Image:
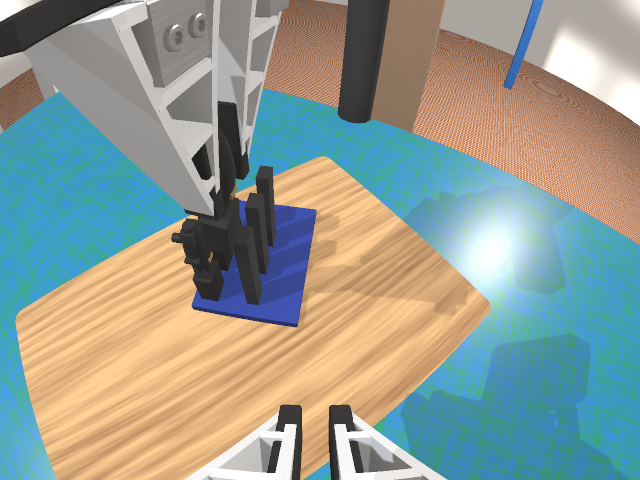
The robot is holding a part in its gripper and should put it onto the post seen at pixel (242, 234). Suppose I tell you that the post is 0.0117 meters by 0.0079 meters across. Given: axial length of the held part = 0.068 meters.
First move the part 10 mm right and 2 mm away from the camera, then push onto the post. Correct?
Not yet. Swing the part's tail end 4° left and 11° away from the camera, pivoting on its bottom. Roll it 4° counterclockwise, as seen from its tail end. Then make that move, and push it straight on.
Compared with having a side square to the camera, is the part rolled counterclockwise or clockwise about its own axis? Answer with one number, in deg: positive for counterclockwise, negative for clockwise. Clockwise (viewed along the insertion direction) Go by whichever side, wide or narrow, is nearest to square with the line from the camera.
-27
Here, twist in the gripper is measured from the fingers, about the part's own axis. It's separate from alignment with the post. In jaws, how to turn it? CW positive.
+4°
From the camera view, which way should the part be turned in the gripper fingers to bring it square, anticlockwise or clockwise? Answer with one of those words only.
clockwise
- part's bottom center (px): [223, 237]
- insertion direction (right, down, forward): [-0.07, 0.62, 0.78]
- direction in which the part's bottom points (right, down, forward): [-0.19, 0.48, 0.86]
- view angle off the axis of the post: 40°
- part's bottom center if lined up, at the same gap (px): [241, 229]
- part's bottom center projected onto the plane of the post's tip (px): [224, 242]
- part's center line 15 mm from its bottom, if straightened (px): [217, 217]
